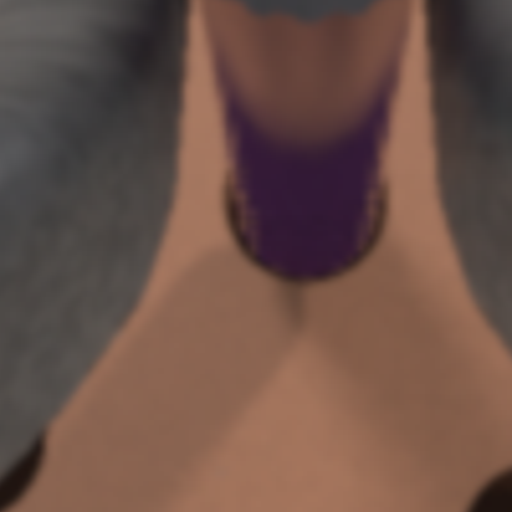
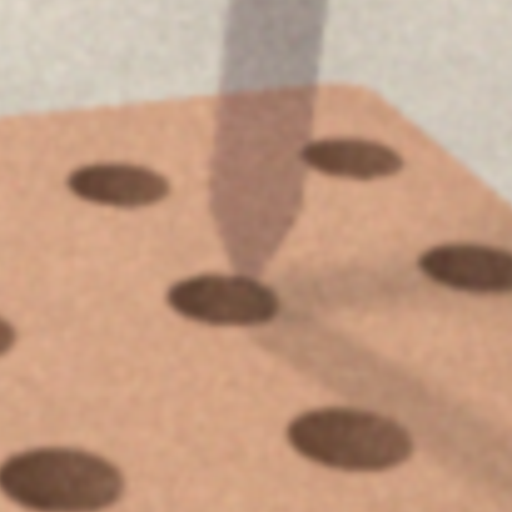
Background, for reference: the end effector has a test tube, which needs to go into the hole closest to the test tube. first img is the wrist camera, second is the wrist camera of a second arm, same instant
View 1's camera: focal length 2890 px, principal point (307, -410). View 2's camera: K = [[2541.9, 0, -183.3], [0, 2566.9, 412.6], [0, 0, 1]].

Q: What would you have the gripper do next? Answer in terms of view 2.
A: Move the test tube 1.9 mm left. Then push it straight in.
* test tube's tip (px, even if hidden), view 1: (307, 221)
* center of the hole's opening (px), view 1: (306, 197)
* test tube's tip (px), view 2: (246, 278)
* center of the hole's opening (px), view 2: (223, 300)
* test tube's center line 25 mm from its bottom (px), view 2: (274, 23)
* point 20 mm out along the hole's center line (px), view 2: (244, 100)
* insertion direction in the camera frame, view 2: [-0.01, 0.87, 0.50]
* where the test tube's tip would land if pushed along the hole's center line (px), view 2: (243, 303)
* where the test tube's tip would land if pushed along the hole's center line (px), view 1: (307, 227)
